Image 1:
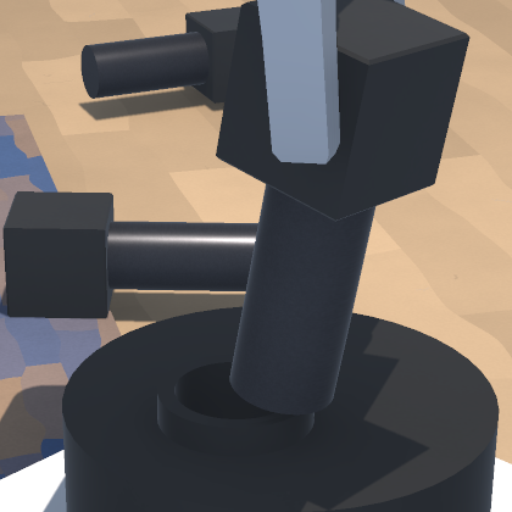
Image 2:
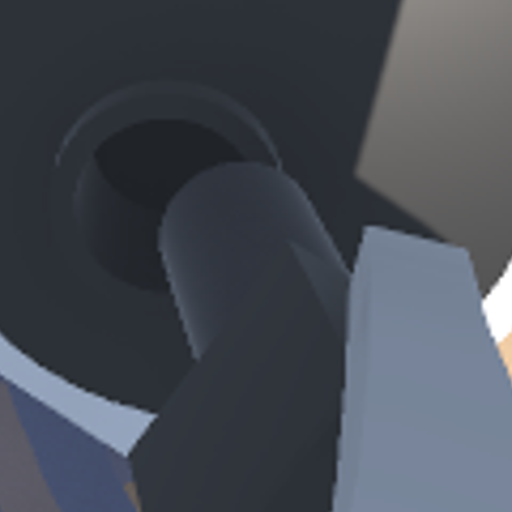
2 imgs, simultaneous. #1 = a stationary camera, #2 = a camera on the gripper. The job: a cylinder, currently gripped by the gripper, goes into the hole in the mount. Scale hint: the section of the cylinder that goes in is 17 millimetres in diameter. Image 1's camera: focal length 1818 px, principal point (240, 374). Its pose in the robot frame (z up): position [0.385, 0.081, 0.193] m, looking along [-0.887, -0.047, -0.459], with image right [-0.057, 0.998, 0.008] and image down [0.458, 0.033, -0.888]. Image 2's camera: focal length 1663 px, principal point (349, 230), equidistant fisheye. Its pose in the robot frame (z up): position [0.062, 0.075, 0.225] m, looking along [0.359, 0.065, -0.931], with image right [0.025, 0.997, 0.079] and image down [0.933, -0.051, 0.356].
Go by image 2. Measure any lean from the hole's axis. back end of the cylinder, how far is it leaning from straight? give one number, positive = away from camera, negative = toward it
+3°
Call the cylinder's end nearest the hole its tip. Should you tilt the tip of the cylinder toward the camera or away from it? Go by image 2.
away
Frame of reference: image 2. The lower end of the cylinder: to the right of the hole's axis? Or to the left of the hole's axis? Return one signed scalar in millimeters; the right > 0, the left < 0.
8
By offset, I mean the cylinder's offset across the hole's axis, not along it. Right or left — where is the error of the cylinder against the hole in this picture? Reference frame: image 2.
Right
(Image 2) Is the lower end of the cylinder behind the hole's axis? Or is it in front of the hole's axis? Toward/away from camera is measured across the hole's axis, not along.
Behind
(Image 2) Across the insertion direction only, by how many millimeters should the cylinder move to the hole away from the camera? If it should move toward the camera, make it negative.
-2 mm
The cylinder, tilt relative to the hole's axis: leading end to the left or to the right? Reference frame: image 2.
Left
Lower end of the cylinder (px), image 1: (281, 385)
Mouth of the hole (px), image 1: (235, 389)
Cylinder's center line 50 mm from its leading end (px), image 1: (340, 99)
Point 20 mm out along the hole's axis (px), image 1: (236, 277)
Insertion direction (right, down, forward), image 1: [-0.01, 0.89, 0.46]
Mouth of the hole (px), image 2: (166, 207)
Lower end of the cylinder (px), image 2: (237, 235)
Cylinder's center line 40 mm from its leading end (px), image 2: (319, 419)
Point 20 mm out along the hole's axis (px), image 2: (161, 277)
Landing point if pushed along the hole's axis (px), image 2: (237, 227)
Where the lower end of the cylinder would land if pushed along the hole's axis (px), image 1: (281, 399)
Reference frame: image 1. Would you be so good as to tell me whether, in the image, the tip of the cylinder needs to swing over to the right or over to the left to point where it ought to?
It needs to swing 9° over to the right.
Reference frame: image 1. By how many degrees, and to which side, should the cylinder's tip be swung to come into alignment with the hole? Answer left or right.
9 degrees, right
